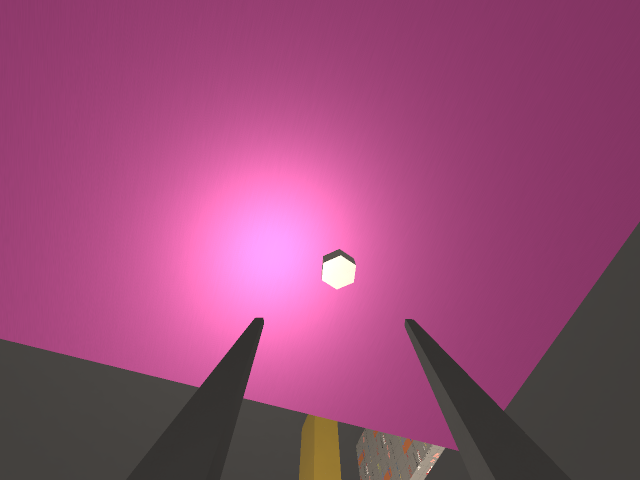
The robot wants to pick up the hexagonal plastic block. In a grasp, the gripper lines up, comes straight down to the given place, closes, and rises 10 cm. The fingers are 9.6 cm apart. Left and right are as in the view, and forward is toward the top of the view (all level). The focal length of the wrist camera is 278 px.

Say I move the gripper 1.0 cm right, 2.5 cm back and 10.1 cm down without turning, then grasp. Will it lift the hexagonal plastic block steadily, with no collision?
No.
